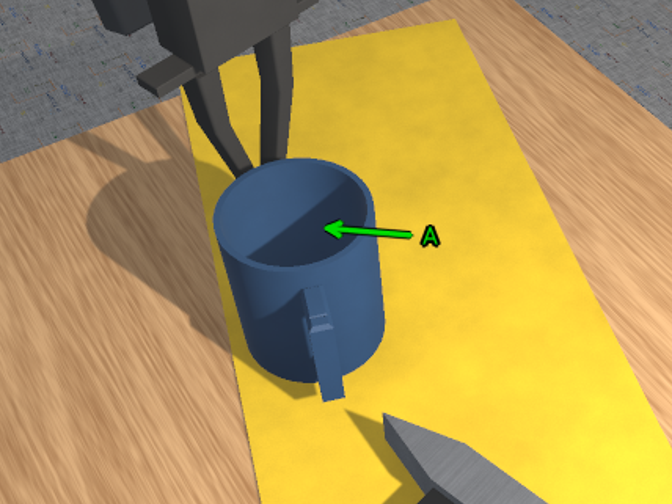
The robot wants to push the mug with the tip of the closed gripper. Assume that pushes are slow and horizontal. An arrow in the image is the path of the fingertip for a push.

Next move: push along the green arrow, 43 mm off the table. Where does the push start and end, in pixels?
From (409, 235) to (327, 228)

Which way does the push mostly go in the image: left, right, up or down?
left

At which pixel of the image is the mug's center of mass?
(309, 289)

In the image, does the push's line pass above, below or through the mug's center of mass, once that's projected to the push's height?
Above it

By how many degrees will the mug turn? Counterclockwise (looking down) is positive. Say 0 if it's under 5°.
36
